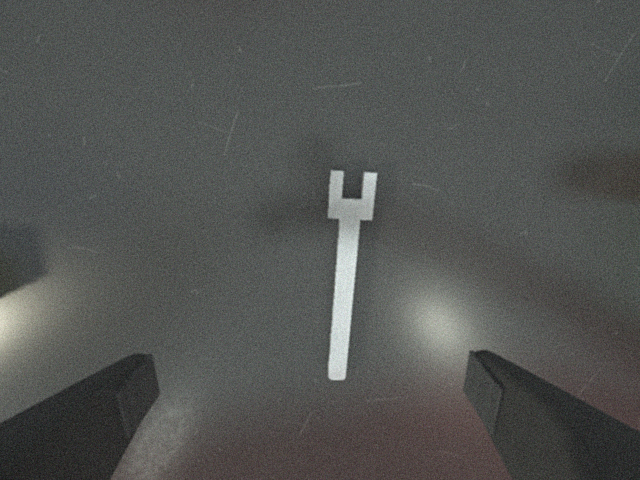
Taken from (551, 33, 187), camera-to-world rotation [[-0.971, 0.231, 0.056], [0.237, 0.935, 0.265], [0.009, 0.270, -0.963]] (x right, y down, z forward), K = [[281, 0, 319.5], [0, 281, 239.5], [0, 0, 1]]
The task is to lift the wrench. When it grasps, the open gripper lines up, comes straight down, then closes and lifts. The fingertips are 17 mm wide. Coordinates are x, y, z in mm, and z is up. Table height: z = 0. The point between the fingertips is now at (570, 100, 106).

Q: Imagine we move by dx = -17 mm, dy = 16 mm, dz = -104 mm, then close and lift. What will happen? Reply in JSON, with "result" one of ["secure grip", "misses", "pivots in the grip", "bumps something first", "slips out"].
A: {"result": "secure grip"}
